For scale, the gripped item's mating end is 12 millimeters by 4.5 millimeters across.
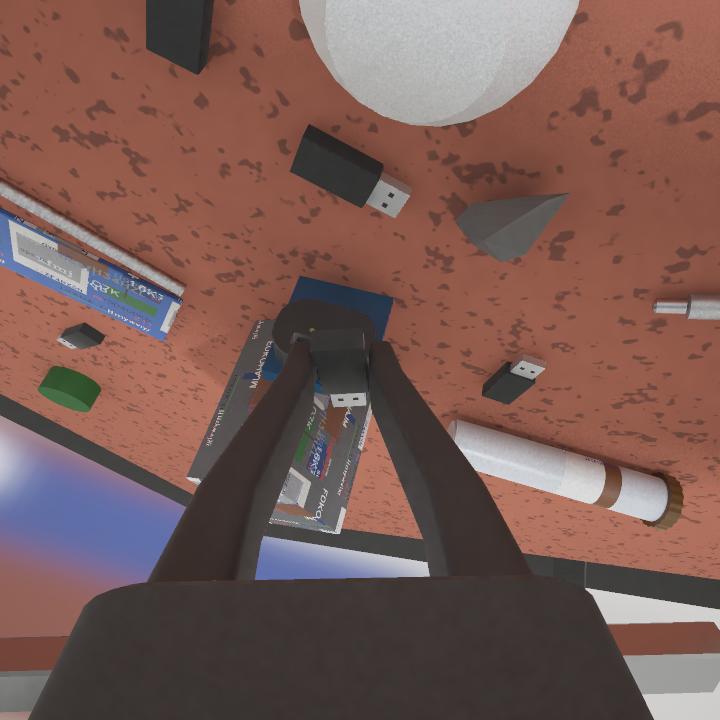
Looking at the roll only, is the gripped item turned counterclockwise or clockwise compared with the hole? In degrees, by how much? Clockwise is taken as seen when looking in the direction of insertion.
16° counterclockwise

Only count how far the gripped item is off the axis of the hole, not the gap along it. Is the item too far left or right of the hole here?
right

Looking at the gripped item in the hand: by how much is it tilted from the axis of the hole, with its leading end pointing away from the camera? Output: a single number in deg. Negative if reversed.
-3

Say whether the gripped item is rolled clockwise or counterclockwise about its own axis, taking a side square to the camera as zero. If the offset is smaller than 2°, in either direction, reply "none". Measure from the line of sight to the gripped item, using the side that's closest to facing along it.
clockwise

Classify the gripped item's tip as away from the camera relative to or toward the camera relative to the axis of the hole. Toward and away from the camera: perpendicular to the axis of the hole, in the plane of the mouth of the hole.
toward

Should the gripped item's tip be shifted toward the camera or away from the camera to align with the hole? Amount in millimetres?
26.3 mm away

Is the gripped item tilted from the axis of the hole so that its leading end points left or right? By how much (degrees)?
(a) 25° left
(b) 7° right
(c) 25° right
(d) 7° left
b
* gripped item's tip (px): x=349, y=401
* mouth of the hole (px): x=308, y=341
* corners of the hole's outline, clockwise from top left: x=294, y=332, x=325, y=340, x=321, y=351, x=290, y=343
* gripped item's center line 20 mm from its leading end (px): x=343, y=372
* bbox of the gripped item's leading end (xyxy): [333, 394, 366, 407]
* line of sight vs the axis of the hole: 32°
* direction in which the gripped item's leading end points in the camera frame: [0.08, 0.53, 0.84]
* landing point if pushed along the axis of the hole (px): x=349, y=402
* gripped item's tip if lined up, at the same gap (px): x=307, y=340
